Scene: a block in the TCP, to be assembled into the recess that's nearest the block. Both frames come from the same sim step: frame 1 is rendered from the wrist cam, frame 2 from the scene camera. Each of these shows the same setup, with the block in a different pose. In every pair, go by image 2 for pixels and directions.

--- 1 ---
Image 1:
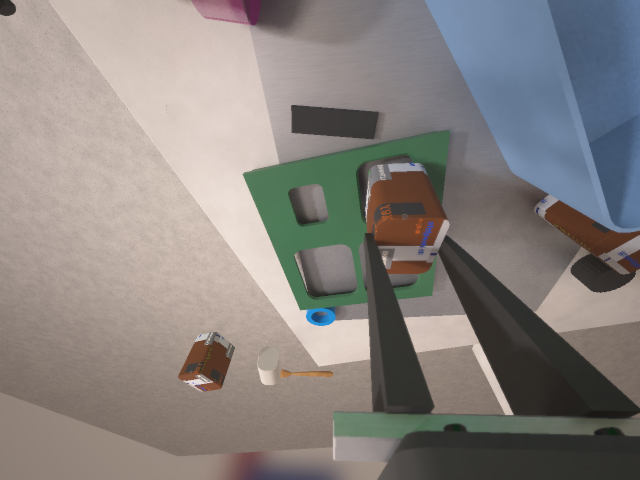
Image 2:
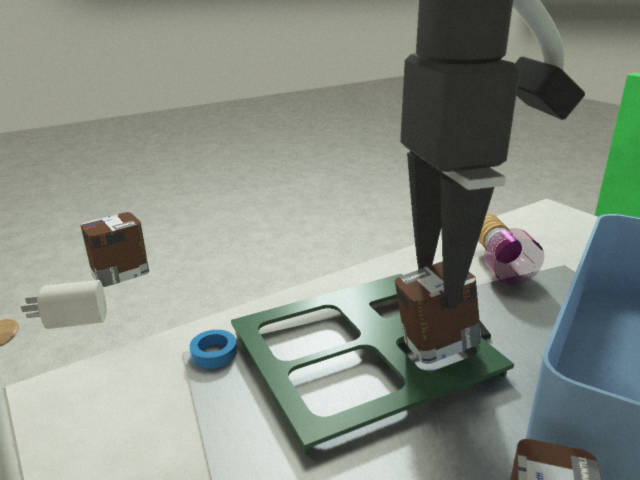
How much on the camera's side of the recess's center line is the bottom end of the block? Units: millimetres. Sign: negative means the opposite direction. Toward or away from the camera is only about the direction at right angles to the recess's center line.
1
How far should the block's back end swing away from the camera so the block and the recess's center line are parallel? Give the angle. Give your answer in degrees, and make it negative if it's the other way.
4
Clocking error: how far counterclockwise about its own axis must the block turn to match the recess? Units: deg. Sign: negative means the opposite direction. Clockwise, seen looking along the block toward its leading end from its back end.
8
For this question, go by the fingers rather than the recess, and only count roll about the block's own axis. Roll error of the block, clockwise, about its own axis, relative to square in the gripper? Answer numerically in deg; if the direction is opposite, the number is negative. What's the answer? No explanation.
-3
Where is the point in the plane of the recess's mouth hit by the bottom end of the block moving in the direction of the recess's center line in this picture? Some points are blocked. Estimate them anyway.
[441, 346]
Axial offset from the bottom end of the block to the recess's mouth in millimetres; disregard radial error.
6 mm

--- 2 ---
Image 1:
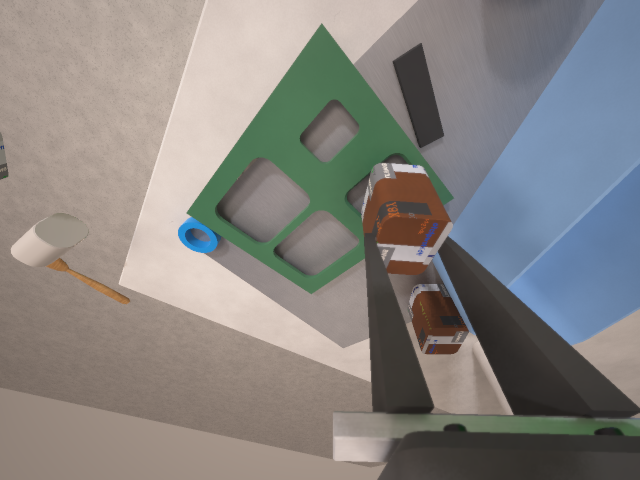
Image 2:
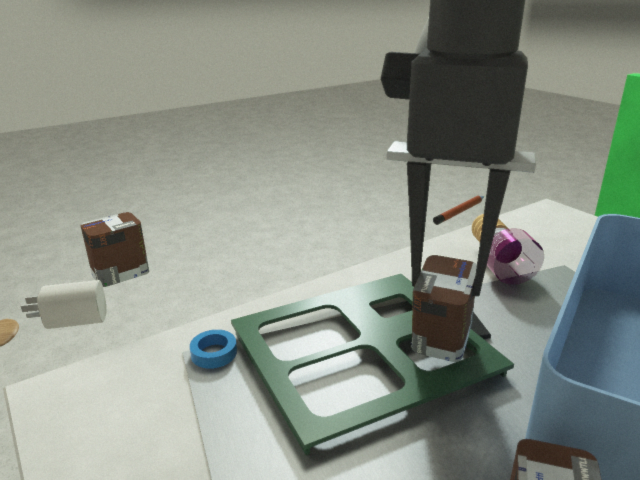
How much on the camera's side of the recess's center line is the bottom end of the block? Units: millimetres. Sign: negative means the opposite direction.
-3
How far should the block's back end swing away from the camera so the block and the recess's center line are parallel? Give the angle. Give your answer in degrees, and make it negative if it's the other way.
10
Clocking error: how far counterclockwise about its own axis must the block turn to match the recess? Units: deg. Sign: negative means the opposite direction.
-40
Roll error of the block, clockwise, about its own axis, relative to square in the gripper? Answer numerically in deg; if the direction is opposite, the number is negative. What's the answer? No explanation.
5
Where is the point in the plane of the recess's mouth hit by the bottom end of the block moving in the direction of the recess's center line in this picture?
[441, 343]
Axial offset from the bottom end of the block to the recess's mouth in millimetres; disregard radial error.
9 mm
